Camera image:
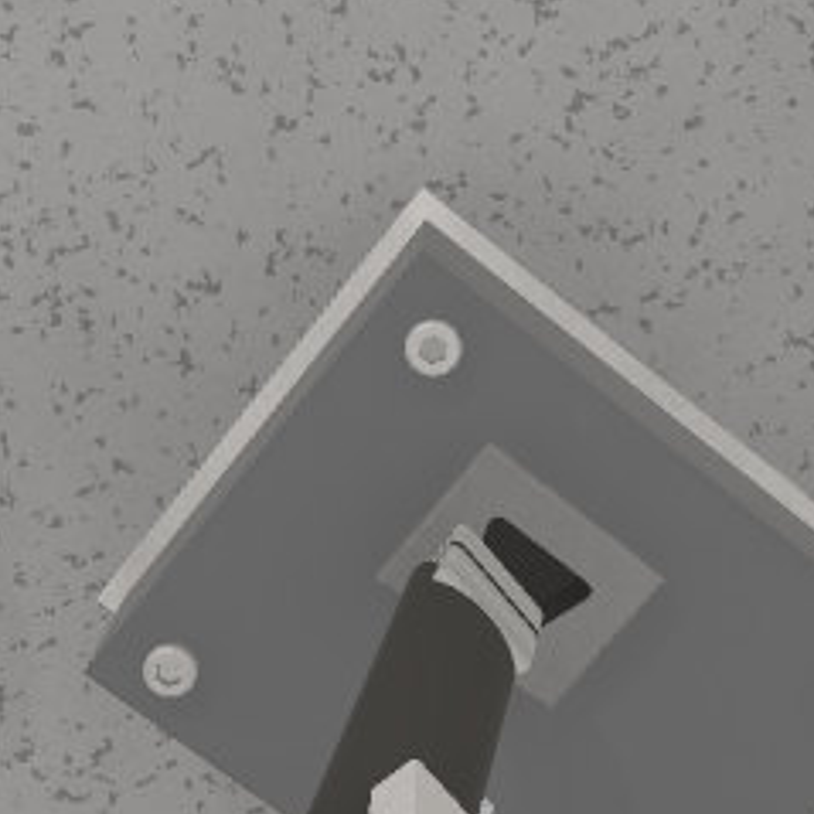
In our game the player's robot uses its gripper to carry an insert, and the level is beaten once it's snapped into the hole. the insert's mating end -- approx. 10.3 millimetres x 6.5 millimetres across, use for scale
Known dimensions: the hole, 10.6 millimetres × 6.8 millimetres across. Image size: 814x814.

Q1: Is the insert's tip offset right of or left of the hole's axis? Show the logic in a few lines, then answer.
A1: Tip at (475, 588), hole at (520, 581)
Gap along the axis ≈ 3.4 mm
Pushed straight in, it lands at (474, 574)
Its miss has a component of 45.2 px left
Scale that way ≈ 12.2 px/mm
Offset = 45.2 / 12.2 = 3.7 mm
=> left
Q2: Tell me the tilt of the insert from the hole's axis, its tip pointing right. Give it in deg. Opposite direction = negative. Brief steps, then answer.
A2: Tip at (475, 588)
20 mm back along its center line: (431, 716)
If it were straight, that would be at (479, 689)
The difference has a component of 50.1 px left
At about 14.6 px/mm, that's 50.1 / 14.6 = 3.4 mm
Its rear end leans asin(3.4 / 20) = 10° that way, so its tip points right
=> 10
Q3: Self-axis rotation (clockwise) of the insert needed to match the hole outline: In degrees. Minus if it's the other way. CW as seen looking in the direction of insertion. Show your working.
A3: Across its tip, its midline runs from (436, 544) to (513, 632)
Matched to the hole, that would run from (428, 551) to (521, 625)
So it's rolled about 12° clockwise
=> -12
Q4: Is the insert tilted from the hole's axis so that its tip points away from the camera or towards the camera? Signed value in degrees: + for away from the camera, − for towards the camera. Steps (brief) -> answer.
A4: Tip at (475, 588)
20 mm back along its center line: (431, 716)
If it were straight, that would be at (479, 689)
The difference has a component of 24.9 px away from the camera
At about 13.53 px/mm, that's 24.9 / 13.53 = 1.8 mm
Its rear end leans asin(1.8 / 20) = 5° that way, so its tip points towards the camera
=> -5
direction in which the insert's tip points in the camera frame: [0.16, -0.35, 0.92]
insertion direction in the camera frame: [0.00, -0.26, 0.97]
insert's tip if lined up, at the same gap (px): (522, 596)
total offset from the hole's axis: 3.8 mm
